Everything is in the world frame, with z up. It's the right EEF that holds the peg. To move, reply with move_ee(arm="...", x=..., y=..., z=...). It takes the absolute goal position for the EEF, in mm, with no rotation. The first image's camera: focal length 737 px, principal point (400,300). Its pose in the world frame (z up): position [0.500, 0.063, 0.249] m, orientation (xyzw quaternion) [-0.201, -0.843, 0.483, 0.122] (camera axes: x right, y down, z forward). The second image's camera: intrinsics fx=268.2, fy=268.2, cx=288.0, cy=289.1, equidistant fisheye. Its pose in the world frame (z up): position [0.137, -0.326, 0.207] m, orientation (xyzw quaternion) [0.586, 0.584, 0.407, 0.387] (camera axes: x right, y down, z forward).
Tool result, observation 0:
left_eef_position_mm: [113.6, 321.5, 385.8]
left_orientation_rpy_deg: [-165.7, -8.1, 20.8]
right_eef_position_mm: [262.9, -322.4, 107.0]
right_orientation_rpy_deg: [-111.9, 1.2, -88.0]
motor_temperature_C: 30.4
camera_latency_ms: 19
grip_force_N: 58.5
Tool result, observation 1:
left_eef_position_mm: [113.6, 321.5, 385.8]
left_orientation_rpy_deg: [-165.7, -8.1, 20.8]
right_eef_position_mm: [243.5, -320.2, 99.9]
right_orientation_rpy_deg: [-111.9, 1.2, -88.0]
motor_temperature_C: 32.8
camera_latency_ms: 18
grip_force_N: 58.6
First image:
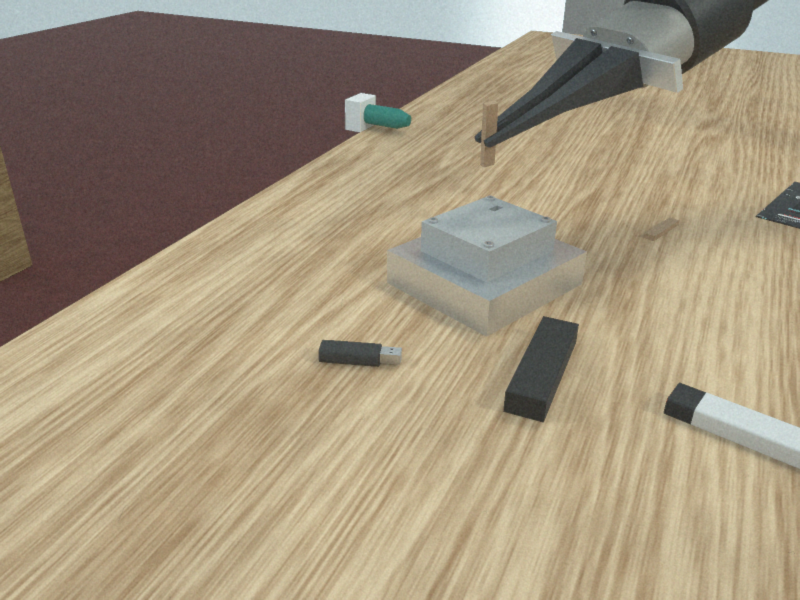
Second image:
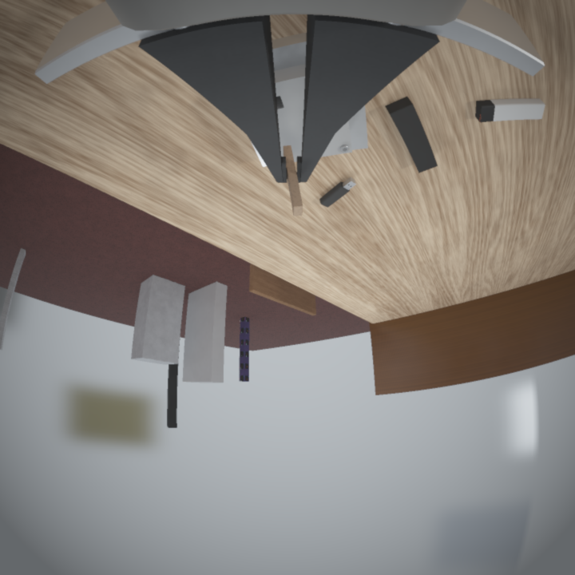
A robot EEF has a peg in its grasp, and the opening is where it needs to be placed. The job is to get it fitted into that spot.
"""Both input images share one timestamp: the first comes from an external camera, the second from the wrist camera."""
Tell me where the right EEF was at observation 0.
[262.9, -322.4, 107.0]
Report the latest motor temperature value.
32.8 C
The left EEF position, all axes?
[113.6, 321.5, 385.8]
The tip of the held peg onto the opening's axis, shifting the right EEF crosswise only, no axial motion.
move_ee(arm="right", x=230.4, y=-325.2, z=99.9)
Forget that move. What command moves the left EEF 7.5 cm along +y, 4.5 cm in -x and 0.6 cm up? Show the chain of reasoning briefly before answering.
Now at [113.6, 321.5, 385.8]
Move by [-45.0, 75.0, 6.0]
x: 113.6 - 45.0 = 68.6
y: 321.5 + 75.0 = 396.5
z: 385.8 + 6.0 = 391.8
=> move_ee(arm="left", x=68.6, y=396.5, z=391.8)
